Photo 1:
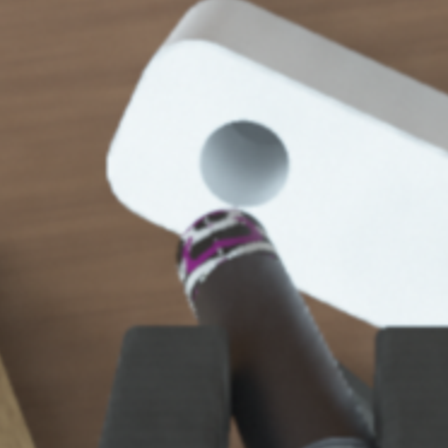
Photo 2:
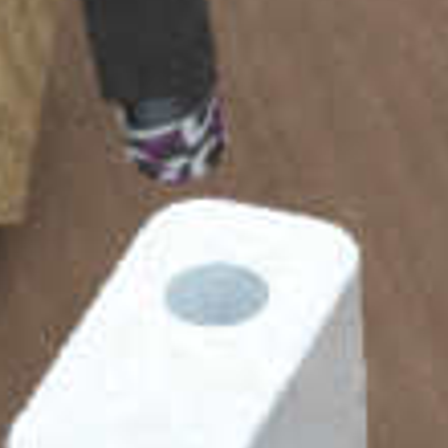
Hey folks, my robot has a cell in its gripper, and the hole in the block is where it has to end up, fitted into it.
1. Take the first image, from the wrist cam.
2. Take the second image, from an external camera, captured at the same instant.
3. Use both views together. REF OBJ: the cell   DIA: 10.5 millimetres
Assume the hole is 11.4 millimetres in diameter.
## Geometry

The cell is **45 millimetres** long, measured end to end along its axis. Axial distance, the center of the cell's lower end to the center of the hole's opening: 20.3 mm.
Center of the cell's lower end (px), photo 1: [223, 250]
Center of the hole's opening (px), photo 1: [244, 164]
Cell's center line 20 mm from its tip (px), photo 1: [264, 344]
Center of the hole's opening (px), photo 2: [216, 294]
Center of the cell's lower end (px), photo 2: [176, 142]
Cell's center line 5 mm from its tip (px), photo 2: [170, 115]
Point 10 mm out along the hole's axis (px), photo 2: [211, 219]
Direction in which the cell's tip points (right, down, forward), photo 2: [0.17, 0.58, 0.80]
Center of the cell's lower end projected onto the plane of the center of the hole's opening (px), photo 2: [187, 296]
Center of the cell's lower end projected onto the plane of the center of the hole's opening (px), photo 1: [245, 188]
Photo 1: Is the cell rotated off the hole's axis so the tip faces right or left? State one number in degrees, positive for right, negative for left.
-19.7
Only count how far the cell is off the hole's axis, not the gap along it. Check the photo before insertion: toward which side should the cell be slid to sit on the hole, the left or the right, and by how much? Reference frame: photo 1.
The left, 1 mm
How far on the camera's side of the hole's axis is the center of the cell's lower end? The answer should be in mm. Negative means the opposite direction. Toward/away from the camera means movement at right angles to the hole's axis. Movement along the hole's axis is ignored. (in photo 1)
-3
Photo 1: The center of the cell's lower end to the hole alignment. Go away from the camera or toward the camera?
Toward
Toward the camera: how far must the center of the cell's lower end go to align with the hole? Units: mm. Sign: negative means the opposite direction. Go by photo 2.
0
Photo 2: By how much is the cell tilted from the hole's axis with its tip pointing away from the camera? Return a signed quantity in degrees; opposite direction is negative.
+19.2
